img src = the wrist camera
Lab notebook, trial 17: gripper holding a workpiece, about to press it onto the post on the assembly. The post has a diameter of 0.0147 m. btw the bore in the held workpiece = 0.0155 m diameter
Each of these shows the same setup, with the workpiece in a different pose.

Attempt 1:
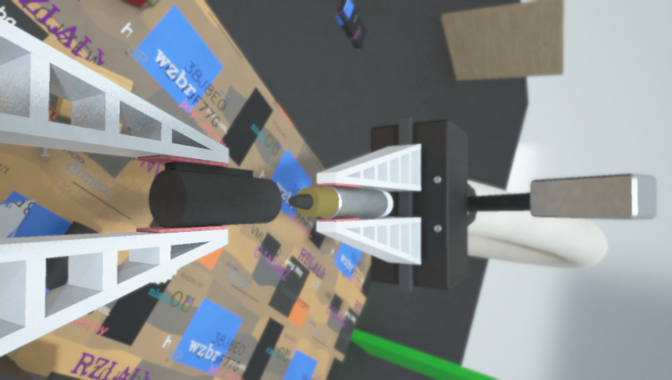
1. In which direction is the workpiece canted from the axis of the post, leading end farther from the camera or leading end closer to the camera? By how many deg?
0.0 degrees
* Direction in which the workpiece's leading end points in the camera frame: [0.51, 0.02, 0.86]

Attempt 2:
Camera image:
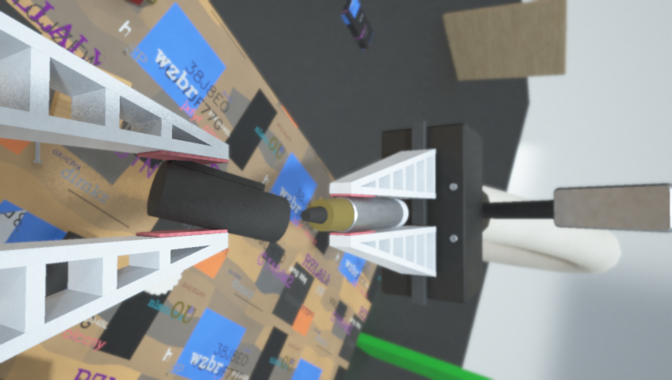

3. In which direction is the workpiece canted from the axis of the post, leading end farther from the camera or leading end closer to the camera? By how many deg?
Closer, 21.7 degrees
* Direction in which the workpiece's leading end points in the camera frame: [0.78, 0.25, 0.58]

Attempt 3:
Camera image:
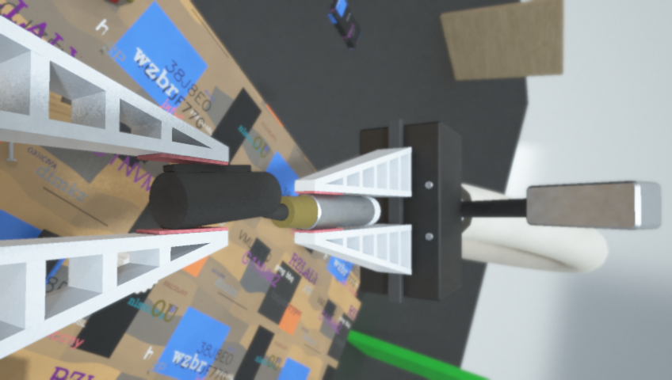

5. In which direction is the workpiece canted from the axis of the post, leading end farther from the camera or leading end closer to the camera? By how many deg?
Farther, 0.6 degrees
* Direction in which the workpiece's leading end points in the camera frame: [0.50, -0.06, 0.86]

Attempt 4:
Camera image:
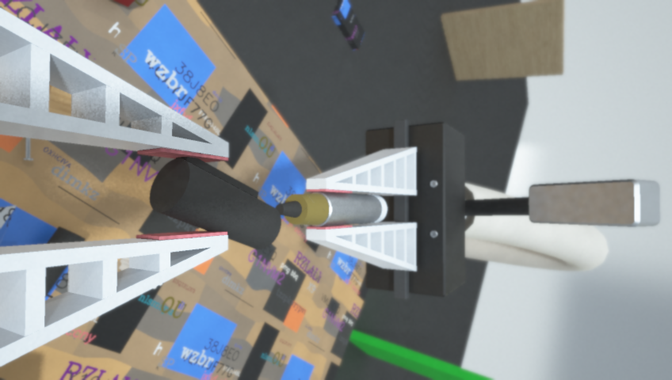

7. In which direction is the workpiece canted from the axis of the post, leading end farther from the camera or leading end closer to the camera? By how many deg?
Closer, 1.0 degrees
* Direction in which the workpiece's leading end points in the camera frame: [0.51, 0.35, 0.79]

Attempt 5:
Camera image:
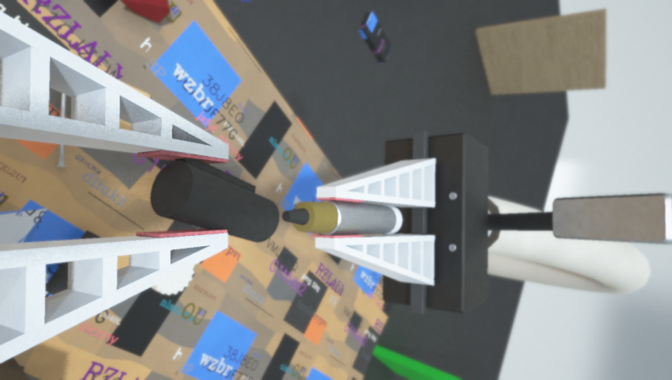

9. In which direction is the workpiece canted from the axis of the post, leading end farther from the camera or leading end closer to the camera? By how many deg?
Farther, 7.1 degrees
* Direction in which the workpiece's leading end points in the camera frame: [0.46, 0.26, 0.85]
